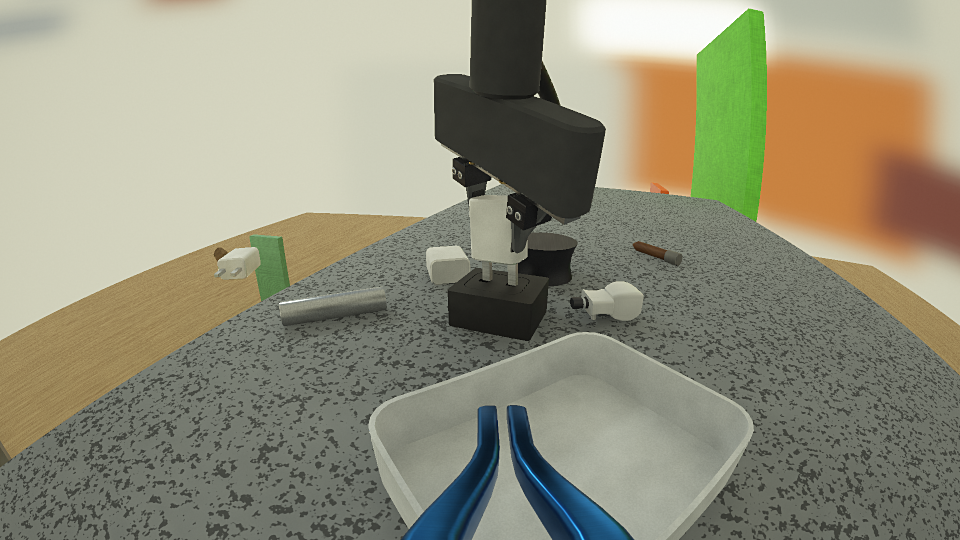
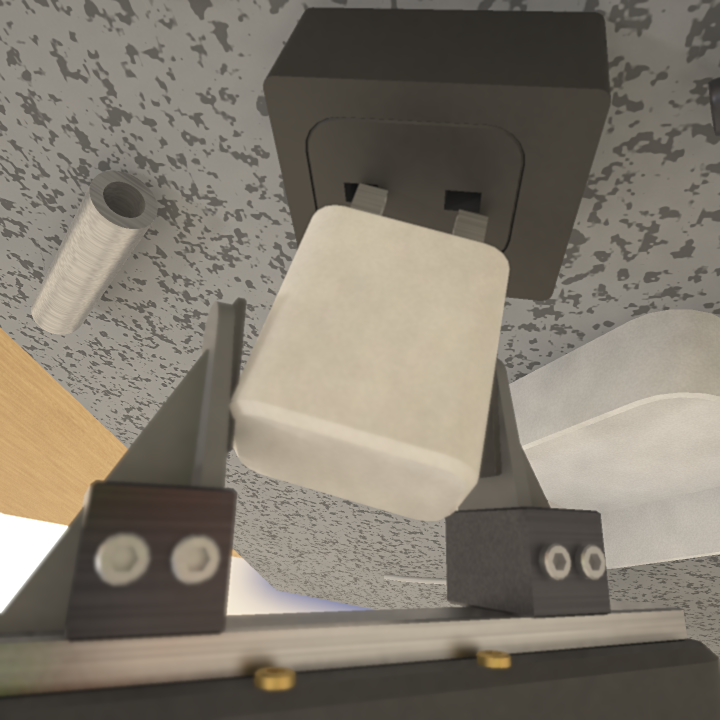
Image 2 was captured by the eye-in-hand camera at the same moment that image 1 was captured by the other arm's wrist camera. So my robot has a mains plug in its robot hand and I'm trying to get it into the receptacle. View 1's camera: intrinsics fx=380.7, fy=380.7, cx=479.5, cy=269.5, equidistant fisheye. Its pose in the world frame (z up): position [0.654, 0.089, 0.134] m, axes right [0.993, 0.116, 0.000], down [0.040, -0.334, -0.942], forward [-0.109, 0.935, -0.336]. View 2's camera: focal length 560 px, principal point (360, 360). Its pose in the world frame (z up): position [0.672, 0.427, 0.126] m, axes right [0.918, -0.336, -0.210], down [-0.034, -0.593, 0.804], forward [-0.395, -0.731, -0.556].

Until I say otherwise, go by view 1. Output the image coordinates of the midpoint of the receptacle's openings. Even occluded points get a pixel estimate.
(497, 282)
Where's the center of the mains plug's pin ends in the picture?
(500, 282)
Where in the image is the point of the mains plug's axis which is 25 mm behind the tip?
(499, 250)
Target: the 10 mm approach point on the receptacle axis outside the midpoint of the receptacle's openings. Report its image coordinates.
(497, 270)
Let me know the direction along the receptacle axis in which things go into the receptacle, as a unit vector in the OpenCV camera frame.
[0.00, 0.94, 0.34]
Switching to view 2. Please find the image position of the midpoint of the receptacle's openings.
(411, 197)
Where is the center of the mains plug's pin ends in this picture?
(422, 205)
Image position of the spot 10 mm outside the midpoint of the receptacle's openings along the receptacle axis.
(403, 228)
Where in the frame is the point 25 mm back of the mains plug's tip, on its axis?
(397, 290)
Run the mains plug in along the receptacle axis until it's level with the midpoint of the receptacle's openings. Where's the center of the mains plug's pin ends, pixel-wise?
(422, 203)
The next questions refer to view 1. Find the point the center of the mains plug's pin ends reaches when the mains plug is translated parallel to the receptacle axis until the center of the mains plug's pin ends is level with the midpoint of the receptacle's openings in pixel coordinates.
(500, 283)
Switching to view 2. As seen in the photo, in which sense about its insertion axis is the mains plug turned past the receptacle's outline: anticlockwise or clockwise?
clockwise
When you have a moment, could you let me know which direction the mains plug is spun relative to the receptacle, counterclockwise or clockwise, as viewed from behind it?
Clockwise
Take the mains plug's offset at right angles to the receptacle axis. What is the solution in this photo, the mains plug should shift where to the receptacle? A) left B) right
A
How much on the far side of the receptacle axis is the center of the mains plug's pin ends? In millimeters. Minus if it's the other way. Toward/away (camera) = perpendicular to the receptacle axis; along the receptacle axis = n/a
0.8
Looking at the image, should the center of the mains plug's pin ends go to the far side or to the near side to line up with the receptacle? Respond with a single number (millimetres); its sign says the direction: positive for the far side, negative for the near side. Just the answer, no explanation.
-0.8
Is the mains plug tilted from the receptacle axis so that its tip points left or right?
right
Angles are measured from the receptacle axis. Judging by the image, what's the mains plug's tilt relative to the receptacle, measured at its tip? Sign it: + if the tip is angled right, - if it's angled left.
2°
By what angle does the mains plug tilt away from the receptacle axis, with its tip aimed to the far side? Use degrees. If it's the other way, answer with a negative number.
0
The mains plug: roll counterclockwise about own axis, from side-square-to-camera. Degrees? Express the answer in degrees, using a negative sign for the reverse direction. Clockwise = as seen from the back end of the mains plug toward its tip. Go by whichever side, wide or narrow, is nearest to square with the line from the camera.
1
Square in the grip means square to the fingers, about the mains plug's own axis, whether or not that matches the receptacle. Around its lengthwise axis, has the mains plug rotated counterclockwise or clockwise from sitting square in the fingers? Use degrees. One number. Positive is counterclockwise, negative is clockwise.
21
